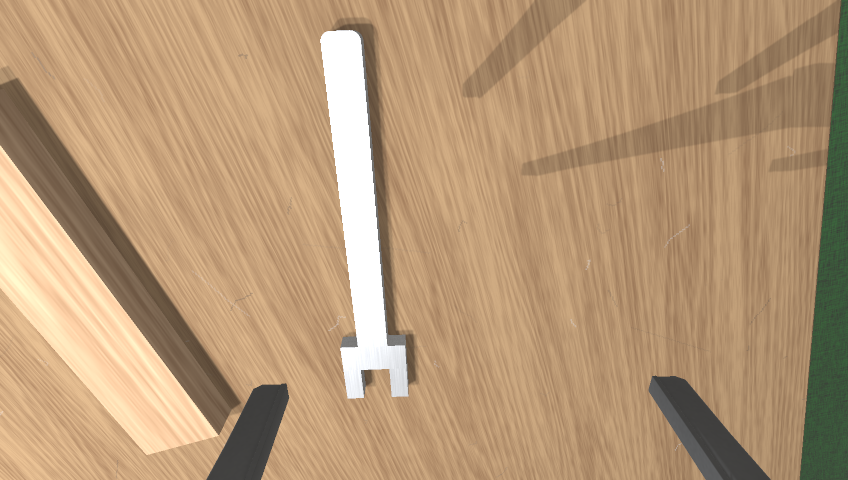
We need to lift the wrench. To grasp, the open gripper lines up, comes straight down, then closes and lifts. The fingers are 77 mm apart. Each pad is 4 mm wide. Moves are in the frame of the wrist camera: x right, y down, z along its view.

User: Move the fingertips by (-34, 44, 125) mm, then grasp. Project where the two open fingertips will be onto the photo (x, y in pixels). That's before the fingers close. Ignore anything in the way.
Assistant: (297, 392) and (452, 388)

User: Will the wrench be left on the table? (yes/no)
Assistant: no

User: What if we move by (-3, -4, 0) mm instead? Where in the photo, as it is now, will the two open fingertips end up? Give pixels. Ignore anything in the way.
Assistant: (274, 373) and (636, 365)

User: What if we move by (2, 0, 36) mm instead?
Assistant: (333, 348) and (594, 343)

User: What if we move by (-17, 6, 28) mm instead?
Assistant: (256, 377) and (535, 371)

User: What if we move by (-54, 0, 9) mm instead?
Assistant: (67, 377) and (399, 370)

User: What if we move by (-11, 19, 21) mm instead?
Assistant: (271, 435) and (566, 429)

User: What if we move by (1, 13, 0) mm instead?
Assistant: (293, 451) and (654, 443)

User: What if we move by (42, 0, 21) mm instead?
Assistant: (473, 362) and (768, 356)
